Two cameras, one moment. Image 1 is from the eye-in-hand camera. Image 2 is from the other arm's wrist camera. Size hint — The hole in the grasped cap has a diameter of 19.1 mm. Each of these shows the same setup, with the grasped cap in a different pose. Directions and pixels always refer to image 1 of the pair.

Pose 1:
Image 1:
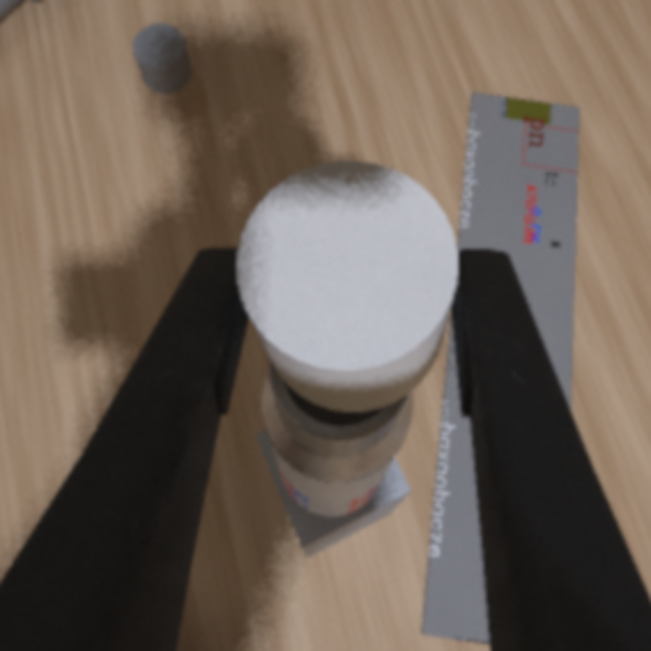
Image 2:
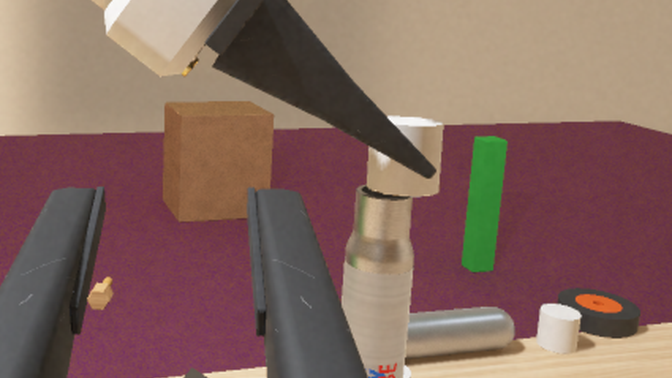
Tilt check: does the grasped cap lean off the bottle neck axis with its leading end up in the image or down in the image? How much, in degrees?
0 degrees
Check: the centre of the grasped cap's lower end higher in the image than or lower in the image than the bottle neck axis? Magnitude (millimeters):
5.5 mm higher
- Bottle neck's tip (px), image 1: (341, 365)
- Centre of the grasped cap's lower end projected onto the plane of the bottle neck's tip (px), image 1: (353, 323)

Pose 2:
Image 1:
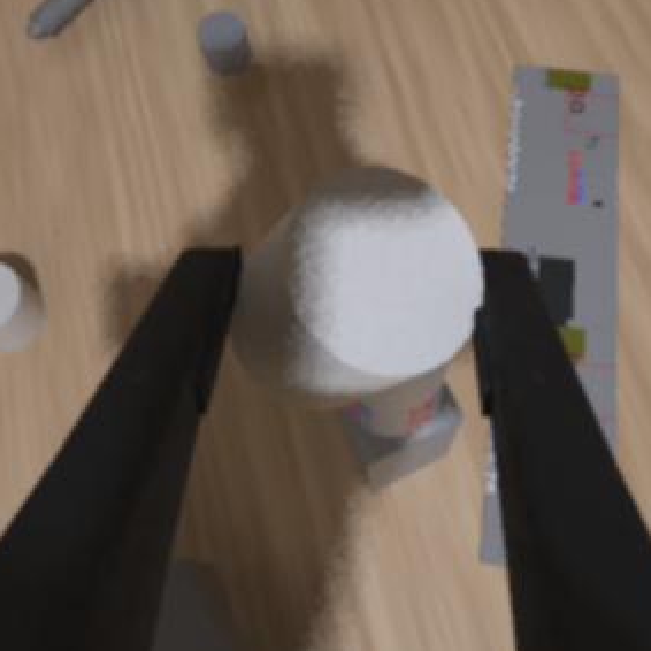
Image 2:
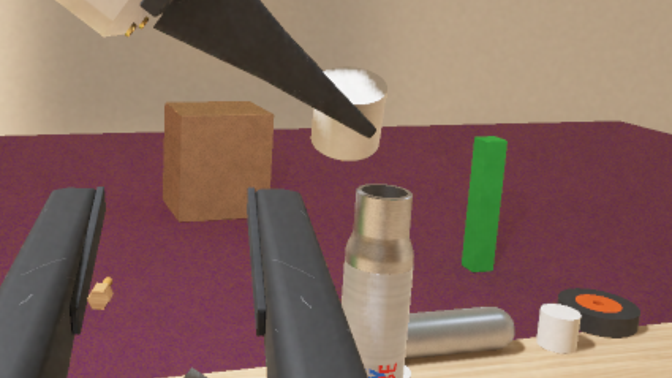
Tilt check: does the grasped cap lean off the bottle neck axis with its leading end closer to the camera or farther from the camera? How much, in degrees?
4 degrees farther
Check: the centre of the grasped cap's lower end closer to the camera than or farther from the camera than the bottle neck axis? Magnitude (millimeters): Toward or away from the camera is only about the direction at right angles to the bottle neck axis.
11.8 mm closer
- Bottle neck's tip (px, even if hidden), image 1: (396, 262)
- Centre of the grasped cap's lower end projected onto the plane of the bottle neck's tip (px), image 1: (322, 346)

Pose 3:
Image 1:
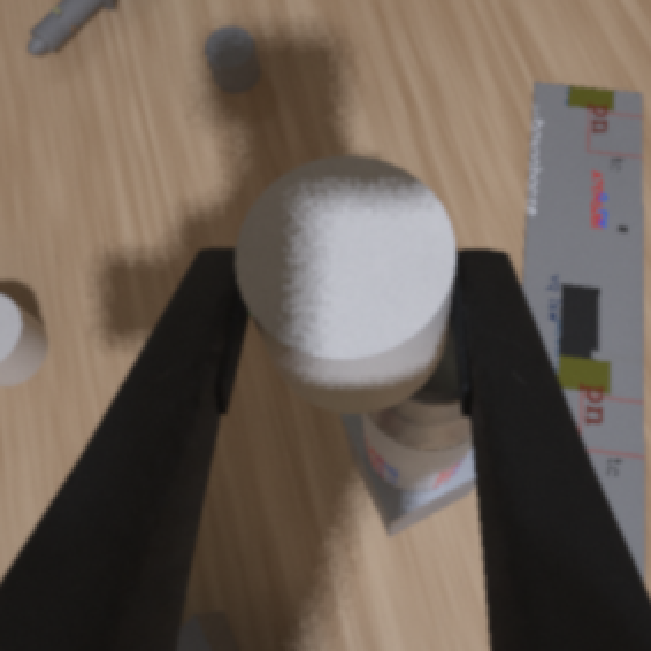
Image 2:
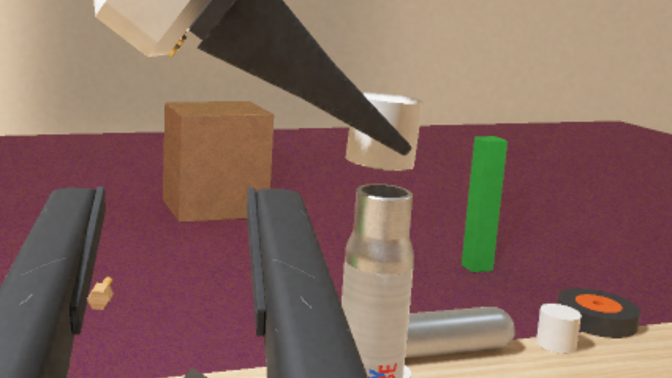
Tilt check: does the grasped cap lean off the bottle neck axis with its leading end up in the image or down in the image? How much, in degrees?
3 degrees down
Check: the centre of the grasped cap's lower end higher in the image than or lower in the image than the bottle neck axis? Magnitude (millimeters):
0.2 mm lower
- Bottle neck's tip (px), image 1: (437, 336)
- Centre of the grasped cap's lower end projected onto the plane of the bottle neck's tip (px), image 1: (357, 337)

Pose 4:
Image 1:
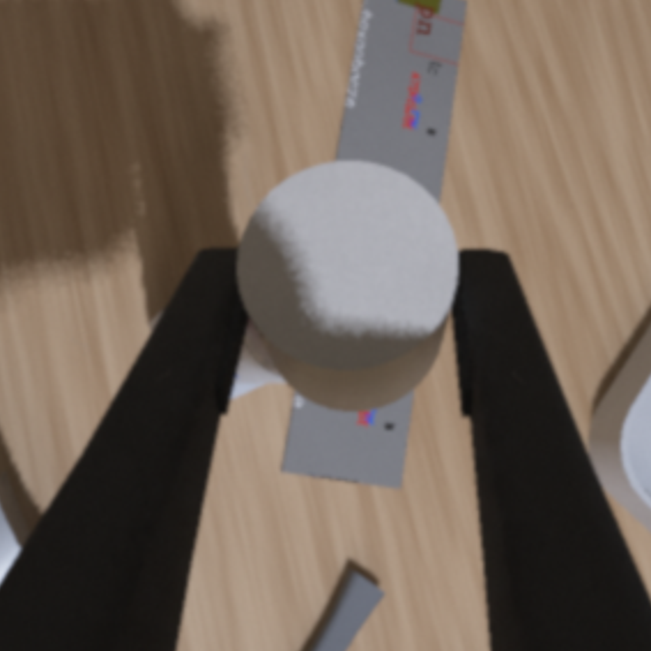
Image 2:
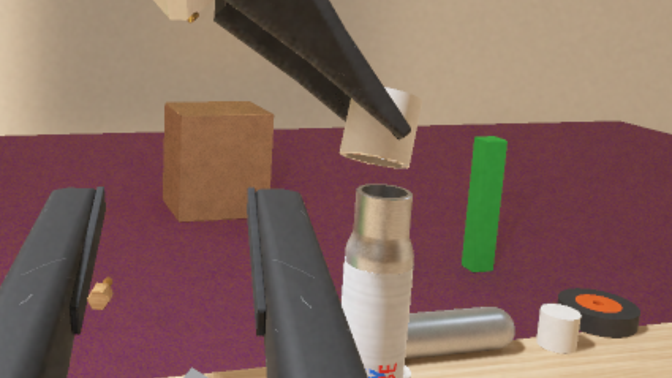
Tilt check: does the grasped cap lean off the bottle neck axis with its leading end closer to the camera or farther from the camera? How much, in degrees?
14 degrees farther
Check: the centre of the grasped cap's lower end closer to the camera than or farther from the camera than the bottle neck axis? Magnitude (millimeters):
3.2 mm closer
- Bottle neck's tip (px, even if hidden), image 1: (348, 297)
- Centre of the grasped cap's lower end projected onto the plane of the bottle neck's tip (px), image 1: (333, 325)

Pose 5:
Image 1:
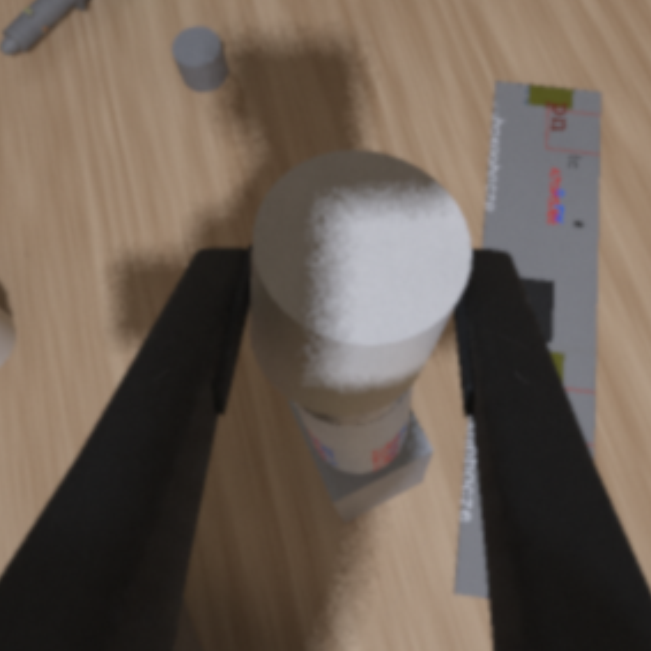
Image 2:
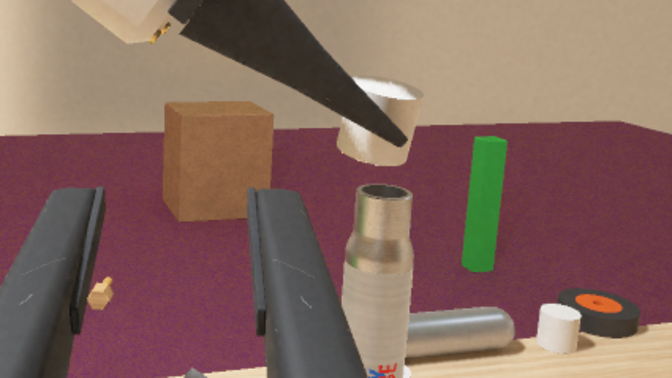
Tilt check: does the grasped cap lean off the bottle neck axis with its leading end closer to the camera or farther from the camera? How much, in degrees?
6 degrees closer
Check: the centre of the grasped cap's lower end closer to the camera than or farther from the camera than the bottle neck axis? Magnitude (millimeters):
5.6 mm closer
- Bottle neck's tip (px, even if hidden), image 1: (343, 314)
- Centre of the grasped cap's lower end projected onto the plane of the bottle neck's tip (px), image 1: (345, 352)
